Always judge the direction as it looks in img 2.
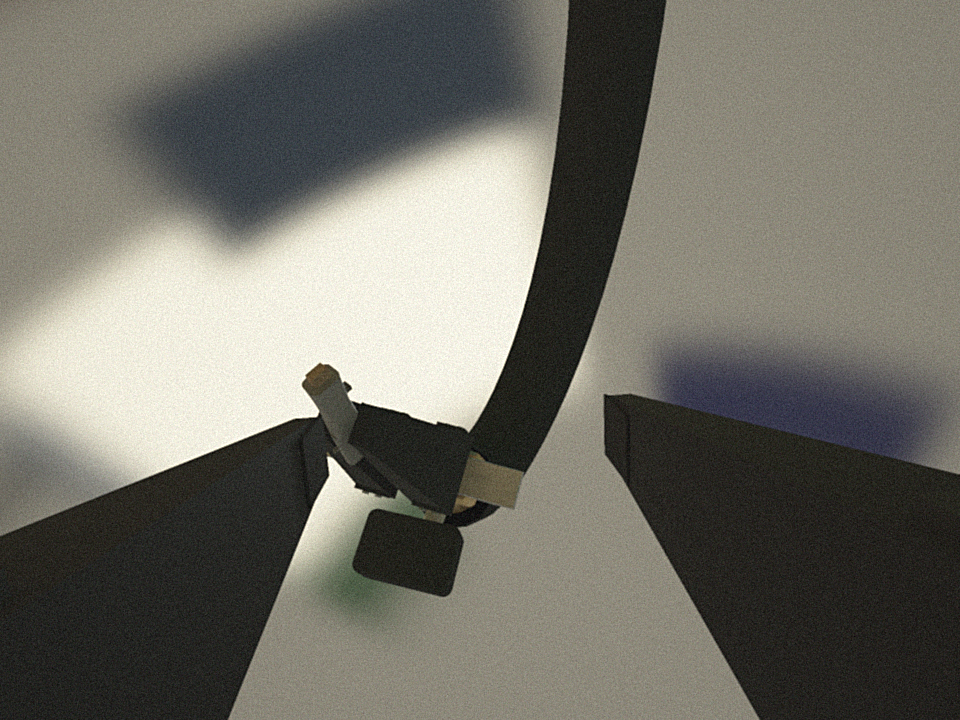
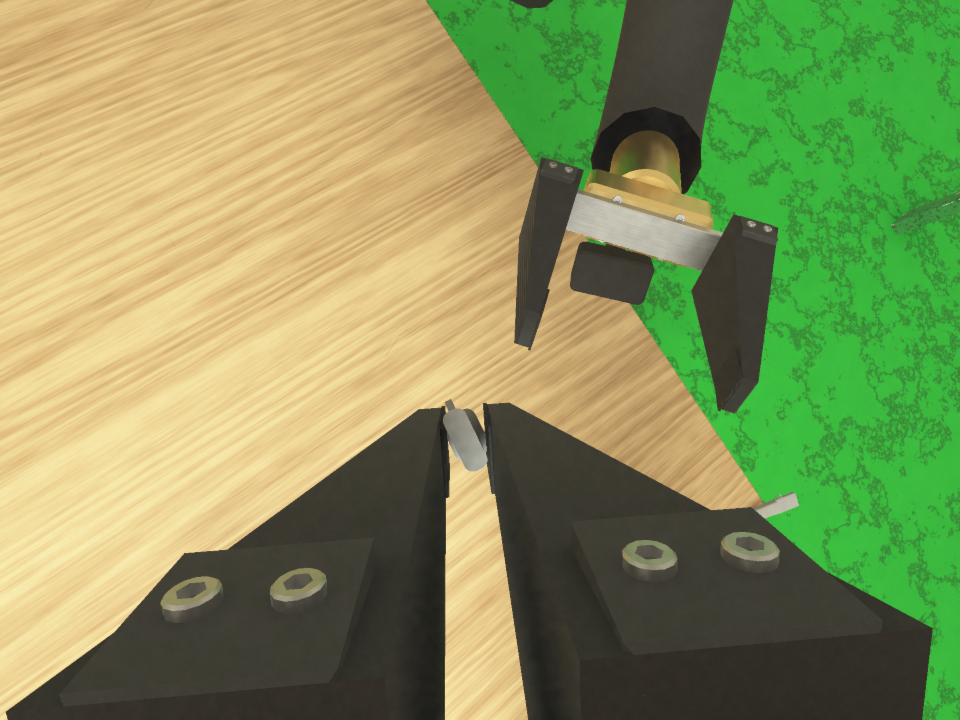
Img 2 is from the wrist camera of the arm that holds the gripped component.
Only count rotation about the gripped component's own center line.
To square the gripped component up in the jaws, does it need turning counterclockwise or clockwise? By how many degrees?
22° clockwise

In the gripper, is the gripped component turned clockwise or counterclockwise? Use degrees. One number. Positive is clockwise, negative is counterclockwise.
-22
